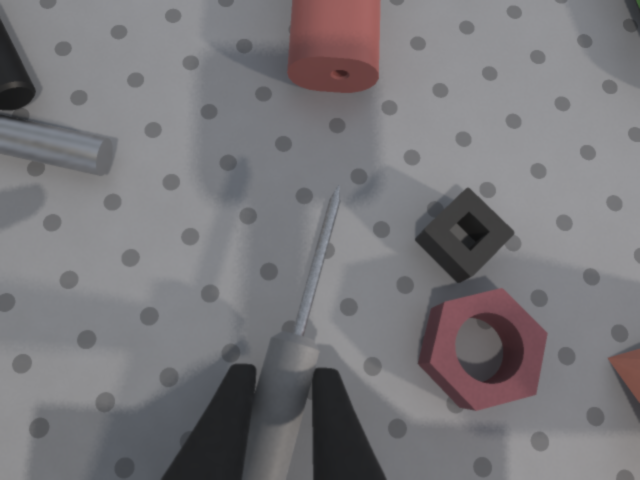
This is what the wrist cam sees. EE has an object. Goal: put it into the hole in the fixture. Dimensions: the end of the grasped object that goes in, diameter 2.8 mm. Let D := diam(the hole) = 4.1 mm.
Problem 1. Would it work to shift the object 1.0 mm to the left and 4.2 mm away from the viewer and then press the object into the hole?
No. Swing the object's tail end 12° to the right, pivoting on its tip. Then make that move, and slide it straight in.
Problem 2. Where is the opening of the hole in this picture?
(340, 74)
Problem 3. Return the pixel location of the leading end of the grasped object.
(339, 185)
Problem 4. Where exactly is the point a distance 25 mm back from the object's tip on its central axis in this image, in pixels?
(312, 282)
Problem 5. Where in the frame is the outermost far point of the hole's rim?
(339, 78)
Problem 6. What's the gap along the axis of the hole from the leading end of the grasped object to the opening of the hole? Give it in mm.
32.6 mm
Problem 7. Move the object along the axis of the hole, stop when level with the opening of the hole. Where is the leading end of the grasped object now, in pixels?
(344, 66)
